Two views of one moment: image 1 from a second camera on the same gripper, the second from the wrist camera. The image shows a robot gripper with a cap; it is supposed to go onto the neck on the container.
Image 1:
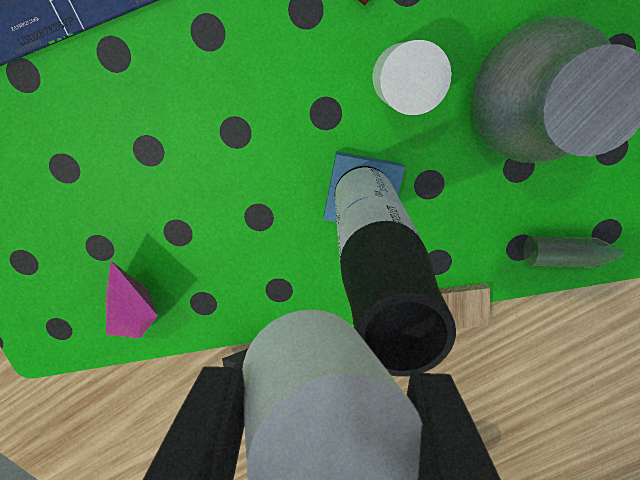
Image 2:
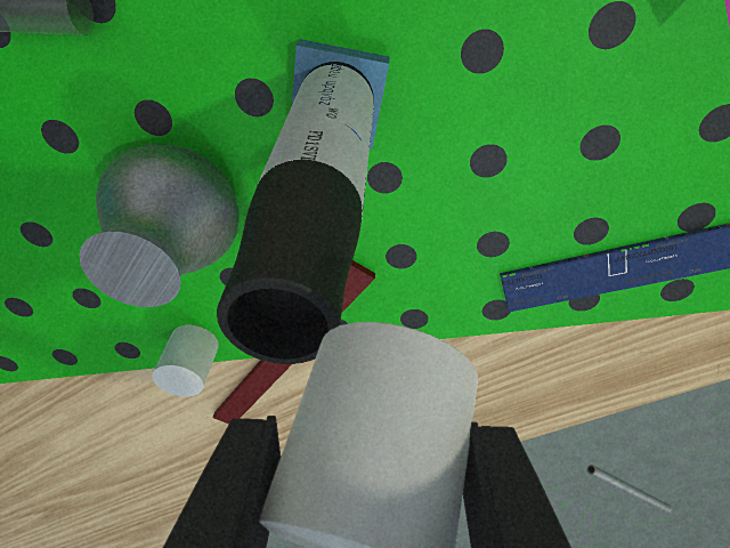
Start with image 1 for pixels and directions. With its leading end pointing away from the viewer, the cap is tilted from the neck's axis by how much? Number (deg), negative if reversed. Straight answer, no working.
12
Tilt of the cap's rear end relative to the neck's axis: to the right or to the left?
Right
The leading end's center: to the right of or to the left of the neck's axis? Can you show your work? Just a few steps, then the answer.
Leading end at (306, 370), neck at (405, 337)
Gap along the axis ≈ 10.3 mm
Pushed straight on, it lands at (307, 343)
Its miss has a component of 97.7 px to the left
Scale that way ≈ 3.95 px/mm
Offset = 97.7 / 3.95 = 24.7 mm
Answer: Left
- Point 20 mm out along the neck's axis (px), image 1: (422, 395)
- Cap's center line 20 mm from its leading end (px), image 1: (324, 418)
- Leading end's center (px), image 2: (397, 364)
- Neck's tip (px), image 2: (277, 326)
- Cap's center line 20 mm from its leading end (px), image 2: (370, 474)
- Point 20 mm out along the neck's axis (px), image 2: (256, 409)
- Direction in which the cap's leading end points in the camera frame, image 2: [0.25, -0.79, 0.56]
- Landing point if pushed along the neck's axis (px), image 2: (397, 324)
